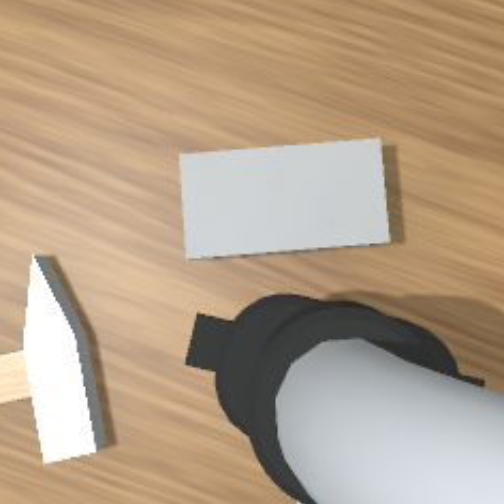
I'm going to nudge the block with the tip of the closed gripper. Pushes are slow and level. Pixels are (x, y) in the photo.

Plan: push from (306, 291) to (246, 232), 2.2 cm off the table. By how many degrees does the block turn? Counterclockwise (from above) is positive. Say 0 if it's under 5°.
-20
